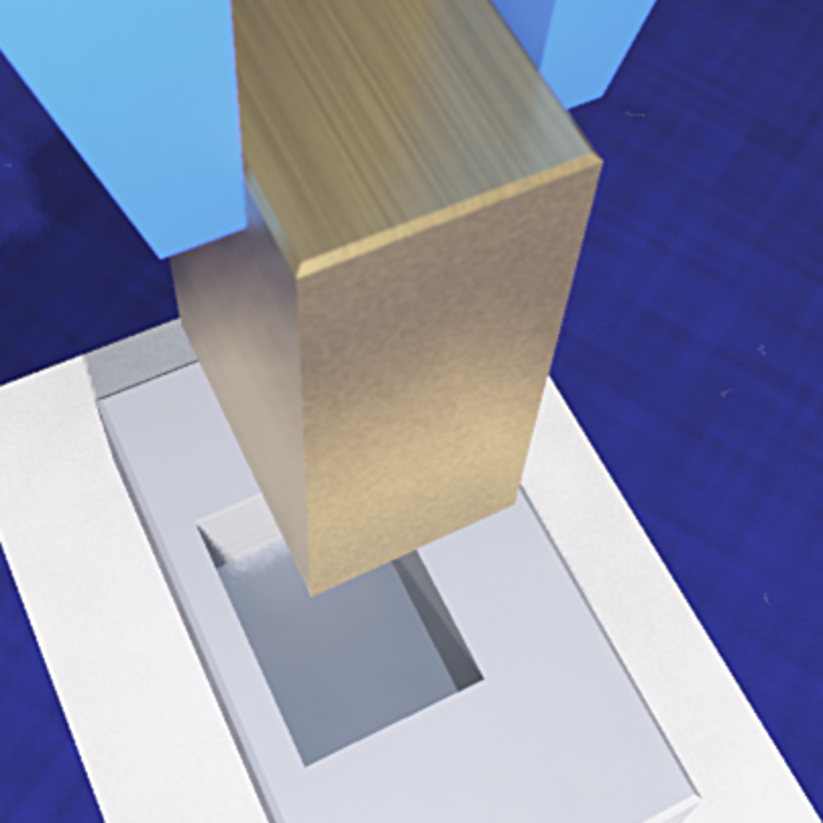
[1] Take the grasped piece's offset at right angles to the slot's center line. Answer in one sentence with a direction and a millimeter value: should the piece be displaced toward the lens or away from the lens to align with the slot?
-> It should be displaced 1.4 mm toward the lens.

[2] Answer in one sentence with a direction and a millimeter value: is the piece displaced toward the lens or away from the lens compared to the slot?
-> It is displaced 1.4 mm away from the lens.

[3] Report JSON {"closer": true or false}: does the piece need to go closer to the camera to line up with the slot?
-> {"closer": true}

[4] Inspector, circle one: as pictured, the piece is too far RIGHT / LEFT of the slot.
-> Right

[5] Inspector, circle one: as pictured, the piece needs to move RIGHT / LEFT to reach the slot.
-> Left
